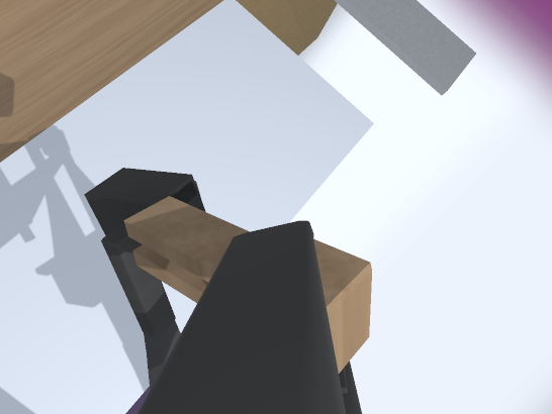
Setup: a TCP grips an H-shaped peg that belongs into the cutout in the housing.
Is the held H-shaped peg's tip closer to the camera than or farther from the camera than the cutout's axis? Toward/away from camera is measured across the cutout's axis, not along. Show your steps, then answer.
Tip at (151, 229), cutout at (184, 213)
Gap along the axis ≈ 3.7 mm
Pushed straight in, it lands at (142, 227)
Its miss has a component of 38.5 px closer to the camera
Scale that way ≈ 2.55 px/mm
Offset = 38.5 / 2.55 = 15.1 mm
So: Closer

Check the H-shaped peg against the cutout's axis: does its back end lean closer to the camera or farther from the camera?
Closer

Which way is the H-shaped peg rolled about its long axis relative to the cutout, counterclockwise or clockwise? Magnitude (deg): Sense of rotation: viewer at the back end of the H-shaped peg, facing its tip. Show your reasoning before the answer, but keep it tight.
Across its tip, its midline runs from (131, 241) to (170, 218)
Matched to the cutout, that would run from (132, 243) to (169, 216)
So it's rolled about 6° clockwise
So: Clockwise, 6°

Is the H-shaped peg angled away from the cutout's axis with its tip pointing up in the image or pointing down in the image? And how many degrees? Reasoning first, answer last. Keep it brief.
Tip at (151, 229)
50 mm back along its center line: (298, 307)
If it were straight, that would be at (314, 262)
The difference has a component of 46.9 px down in the image
At about 4.86 px/mm, that's 46.9 / 4.86 = 9.7 mm
Its back end leans asin(9.7 / 50) = 11° that way, so its tip points up in the image
So: Up, 11°

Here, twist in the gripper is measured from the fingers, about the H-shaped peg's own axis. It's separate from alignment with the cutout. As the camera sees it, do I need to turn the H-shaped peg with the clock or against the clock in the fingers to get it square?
against

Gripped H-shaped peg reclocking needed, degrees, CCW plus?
+7°
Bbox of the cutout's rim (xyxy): [159, 182, 206, 243]
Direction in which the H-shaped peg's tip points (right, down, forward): [-0.76, -0.28, 0.59]
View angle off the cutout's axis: 46°
